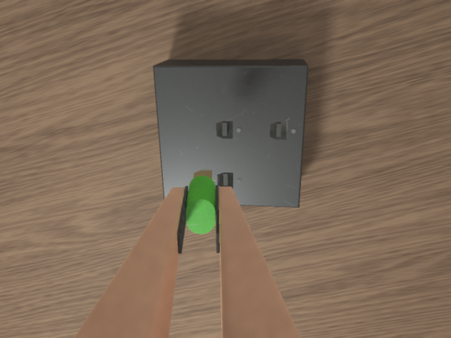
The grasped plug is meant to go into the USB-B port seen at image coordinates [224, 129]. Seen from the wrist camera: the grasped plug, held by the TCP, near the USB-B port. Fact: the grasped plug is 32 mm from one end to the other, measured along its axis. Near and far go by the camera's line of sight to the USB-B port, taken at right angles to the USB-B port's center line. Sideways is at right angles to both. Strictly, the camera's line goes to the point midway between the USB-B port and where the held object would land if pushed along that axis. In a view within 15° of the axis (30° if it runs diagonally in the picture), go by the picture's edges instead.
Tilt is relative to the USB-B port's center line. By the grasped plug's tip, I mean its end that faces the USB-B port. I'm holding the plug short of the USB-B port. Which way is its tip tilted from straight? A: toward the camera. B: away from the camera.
B
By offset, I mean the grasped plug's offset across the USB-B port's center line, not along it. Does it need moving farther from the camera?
No.
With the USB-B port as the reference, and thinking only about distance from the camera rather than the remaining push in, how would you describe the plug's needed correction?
Closer to the camera
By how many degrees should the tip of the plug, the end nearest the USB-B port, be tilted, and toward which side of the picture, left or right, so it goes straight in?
7° to the right
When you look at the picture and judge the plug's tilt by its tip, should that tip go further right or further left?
The tip should go further right.
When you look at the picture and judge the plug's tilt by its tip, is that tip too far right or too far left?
The tip is too far left.
